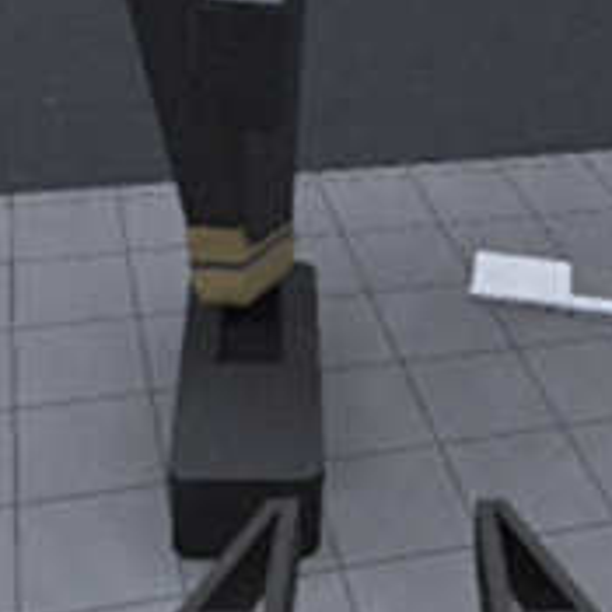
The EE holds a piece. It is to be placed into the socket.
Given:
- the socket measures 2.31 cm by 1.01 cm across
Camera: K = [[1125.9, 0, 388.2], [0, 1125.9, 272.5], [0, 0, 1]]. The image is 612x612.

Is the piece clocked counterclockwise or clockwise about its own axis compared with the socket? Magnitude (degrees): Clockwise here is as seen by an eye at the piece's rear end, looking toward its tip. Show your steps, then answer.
Across its tip, its midline runs from (227, 283) to (269, 285)
Matched to the socket, that would run from (225, 286) to (271, 282)
So it's rolled about 22° clockwise
Answer: clockwise, 22°
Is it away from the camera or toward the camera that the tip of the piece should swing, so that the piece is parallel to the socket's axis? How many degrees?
away, 17°
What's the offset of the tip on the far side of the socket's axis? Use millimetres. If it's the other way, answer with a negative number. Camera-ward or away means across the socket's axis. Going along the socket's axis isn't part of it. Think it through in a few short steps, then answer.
Tip at (248, 284), socket at (249, 319)
Gap along the axis ≈ 9.5 mm
Pushed straight in, it lands at (247, 330)
Its miss has a component of 10.2 px toward the camera
Scale that way ≈ 3.46 px/mm
Offset = 10.2 / 3.46 = 2.9 mm
Answer: -2.9
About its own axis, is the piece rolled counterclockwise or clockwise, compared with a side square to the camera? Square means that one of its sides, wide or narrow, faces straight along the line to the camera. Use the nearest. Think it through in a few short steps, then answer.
Across its tip, its midline runs from (227, 283) to (269, 285)
Square to the camera, that would run from (224, 286) to (270, 282)
So it's rolled about 25° clockwise
Answer: clockwise
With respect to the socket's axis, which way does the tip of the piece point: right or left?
right
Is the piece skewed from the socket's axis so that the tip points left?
no
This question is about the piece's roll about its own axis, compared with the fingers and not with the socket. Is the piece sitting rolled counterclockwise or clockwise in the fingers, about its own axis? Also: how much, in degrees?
clockwise, 25°
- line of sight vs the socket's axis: 54°
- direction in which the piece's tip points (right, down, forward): [0.05, 0.95, 0.30]
